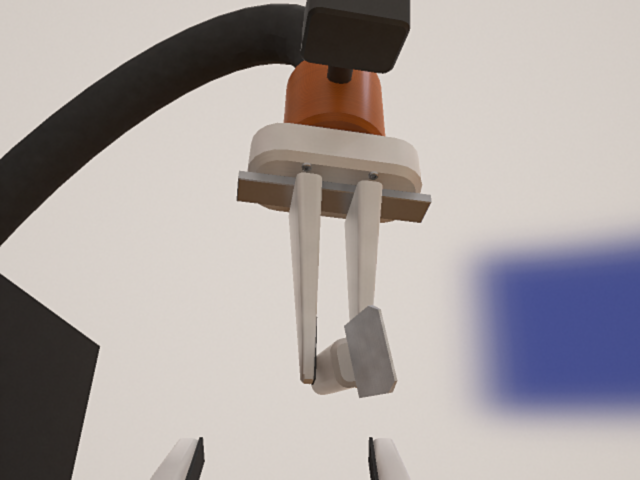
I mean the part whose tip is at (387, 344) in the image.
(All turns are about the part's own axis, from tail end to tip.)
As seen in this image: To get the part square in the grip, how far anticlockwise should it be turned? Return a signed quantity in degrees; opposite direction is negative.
-15
